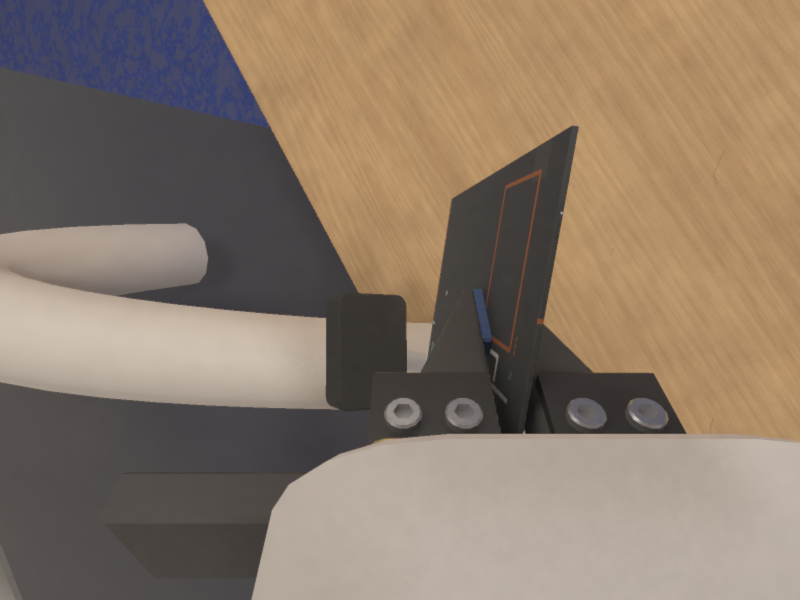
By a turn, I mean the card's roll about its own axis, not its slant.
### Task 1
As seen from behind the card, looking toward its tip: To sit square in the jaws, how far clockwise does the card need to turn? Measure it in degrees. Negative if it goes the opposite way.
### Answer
-8
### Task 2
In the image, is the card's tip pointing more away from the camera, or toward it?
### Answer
Away
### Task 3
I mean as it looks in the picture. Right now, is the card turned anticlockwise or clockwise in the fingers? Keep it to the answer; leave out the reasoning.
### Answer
Clockwise
